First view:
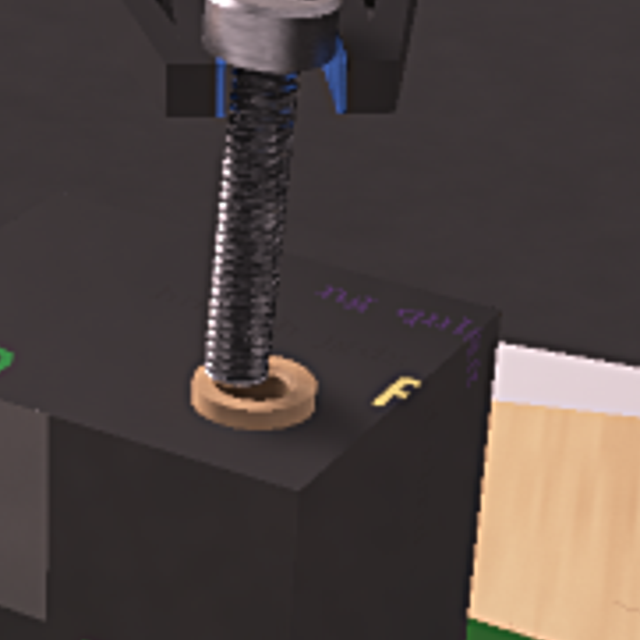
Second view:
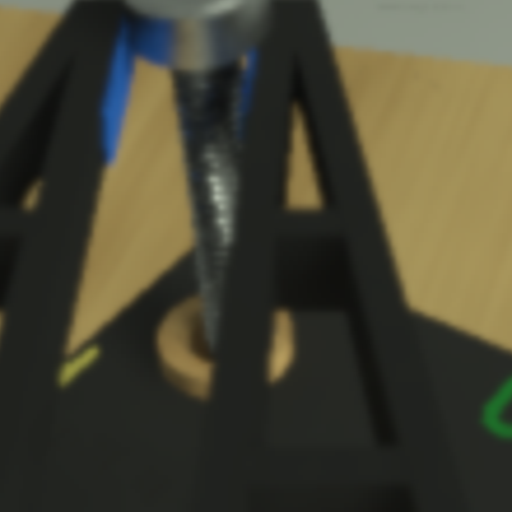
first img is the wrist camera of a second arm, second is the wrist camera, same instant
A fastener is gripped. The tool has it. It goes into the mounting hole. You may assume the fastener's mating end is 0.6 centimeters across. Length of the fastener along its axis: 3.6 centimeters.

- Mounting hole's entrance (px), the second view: (224, 332)
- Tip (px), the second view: (242, 337)
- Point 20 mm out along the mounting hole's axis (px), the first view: (266, 174)
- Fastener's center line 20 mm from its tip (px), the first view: (256, 167)
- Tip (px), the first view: (236, 374)
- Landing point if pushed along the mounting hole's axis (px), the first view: (236, 376)
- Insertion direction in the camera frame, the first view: [-0.03, 0.85, 0.53]
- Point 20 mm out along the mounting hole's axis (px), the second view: (208, 136)
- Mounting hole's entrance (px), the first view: (254, 381)
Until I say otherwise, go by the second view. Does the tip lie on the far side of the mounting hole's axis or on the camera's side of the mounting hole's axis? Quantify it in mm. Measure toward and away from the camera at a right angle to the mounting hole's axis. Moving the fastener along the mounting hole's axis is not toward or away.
1 mm to the camera's side
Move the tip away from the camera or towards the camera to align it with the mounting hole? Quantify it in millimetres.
1 mm away
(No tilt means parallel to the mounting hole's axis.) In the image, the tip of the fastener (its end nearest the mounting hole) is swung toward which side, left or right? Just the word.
right
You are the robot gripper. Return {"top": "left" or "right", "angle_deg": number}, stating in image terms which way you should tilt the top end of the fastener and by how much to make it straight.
{"top": "right", "angle_deg": 2}
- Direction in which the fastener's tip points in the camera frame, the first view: [-0.08, 0.85, 0.53]
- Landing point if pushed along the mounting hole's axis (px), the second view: (242, 340)
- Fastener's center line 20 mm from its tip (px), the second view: (216, 141)
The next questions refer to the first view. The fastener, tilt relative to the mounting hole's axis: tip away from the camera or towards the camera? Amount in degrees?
0°
